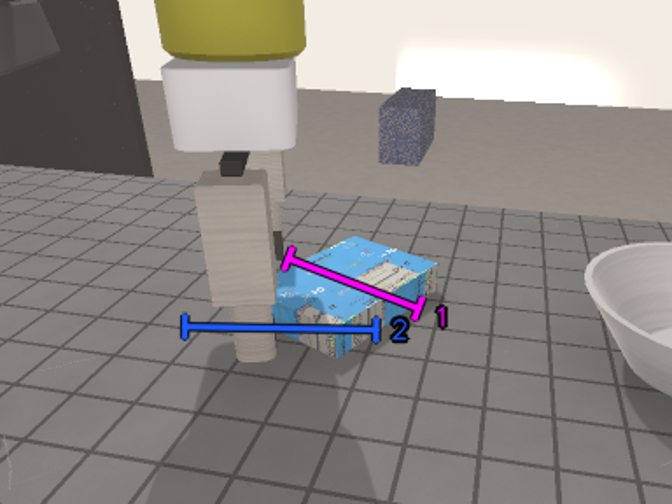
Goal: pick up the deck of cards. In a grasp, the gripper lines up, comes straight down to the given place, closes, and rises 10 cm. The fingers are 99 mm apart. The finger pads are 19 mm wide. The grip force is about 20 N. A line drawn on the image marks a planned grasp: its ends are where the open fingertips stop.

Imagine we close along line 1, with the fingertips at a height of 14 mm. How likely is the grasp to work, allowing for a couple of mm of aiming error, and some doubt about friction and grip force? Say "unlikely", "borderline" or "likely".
likely
